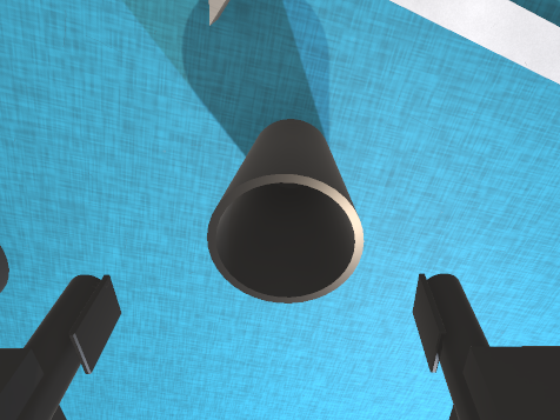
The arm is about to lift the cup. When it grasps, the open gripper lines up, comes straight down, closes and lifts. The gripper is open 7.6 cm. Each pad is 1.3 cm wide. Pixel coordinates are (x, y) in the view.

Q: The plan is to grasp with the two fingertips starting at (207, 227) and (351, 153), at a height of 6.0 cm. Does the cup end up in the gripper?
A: Yes.
